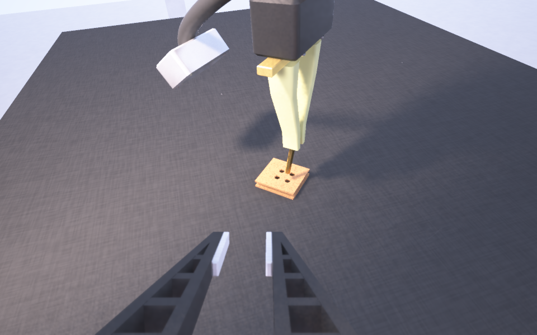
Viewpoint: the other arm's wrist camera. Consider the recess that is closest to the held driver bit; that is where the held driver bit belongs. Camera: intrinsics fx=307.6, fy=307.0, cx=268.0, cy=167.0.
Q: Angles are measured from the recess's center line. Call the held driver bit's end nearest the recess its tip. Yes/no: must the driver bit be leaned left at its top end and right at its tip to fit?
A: yes
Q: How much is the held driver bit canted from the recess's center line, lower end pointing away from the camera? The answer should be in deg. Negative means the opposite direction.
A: -3
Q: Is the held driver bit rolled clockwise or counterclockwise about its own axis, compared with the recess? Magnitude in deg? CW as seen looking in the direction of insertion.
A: Unclear from this view: probably between 38 degrees clockwise and 27 degrees counterclockwise. A closer look or another angle would help.
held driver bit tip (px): (287, 172)
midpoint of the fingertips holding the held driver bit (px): (293, 143)
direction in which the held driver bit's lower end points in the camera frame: [-0.12, 0.78, 0.62]
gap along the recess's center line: 10 mm
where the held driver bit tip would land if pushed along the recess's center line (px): (287, 180)
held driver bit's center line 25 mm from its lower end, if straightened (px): (287, 151)
